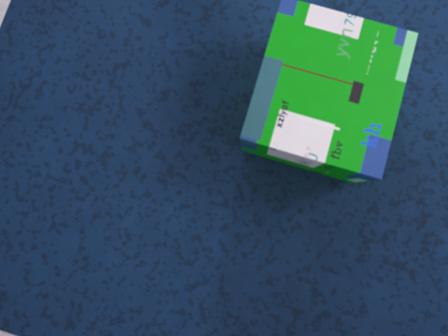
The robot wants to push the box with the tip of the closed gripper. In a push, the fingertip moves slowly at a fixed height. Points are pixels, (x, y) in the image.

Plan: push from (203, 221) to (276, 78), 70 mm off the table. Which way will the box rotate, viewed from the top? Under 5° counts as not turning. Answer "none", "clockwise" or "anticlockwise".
clockwise
